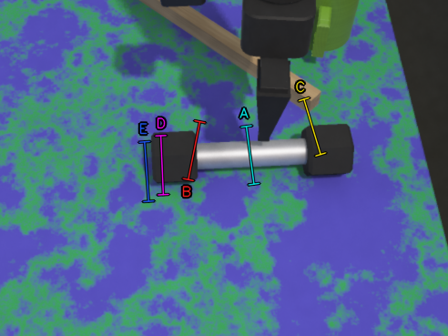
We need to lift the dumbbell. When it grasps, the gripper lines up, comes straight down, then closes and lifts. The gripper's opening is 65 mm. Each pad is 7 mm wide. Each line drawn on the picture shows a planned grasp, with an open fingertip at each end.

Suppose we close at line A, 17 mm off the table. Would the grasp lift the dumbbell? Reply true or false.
true
